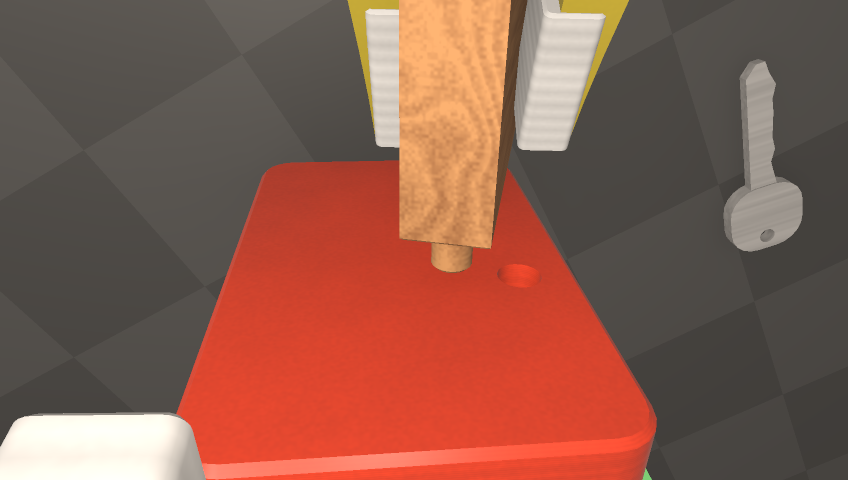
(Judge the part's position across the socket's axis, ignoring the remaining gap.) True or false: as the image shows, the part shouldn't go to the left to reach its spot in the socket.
True
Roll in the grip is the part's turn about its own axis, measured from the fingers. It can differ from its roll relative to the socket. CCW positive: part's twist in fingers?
-10°
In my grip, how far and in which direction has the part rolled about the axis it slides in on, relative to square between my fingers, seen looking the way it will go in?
10° clockwise
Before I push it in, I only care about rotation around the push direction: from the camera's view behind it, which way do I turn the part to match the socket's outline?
Counterclockwise
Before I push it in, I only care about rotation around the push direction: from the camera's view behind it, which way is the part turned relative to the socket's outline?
Clockwise
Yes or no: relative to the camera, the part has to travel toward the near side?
No
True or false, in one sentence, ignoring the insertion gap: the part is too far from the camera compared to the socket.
False, it is not too far from the camera.
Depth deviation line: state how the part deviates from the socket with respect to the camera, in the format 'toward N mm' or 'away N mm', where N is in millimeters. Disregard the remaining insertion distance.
toward 1.1 mm
